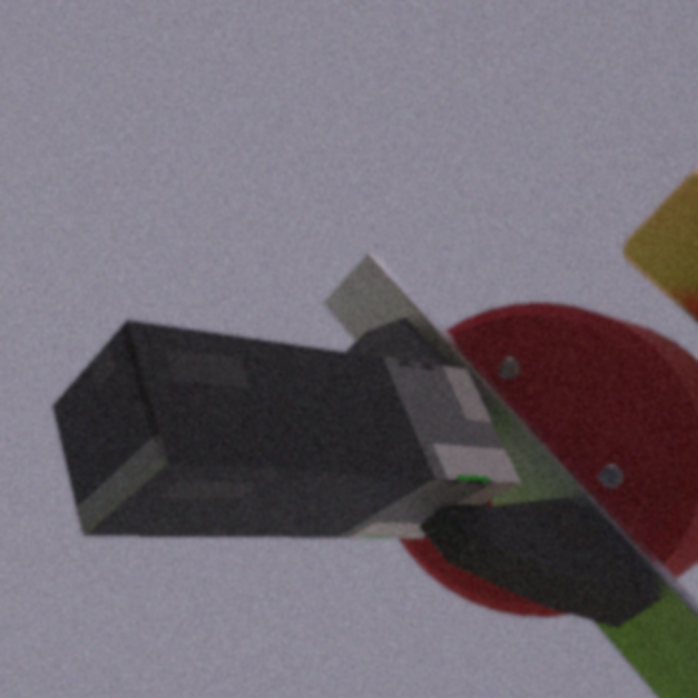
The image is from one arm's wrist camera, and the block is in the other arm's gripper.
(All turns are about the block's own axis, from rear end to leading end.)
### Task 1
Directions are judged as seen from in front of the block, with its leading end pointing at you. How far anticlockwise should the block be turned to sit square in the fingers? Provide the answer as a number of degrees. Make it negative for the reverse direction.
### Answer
11.7

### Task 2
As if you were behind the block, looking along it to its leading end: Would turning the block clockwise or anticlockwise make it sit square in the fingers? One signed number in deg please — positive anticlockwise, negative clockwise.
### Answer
-11.7

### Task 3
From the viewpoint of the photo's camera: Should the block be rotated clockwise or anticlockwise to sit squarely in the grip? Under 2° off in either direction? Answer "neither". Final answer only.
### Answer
anticlockwise

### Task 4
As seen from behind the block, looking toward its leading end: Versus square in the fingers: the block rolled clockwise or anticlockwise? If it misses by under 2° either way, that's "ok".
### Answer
anticlockwise
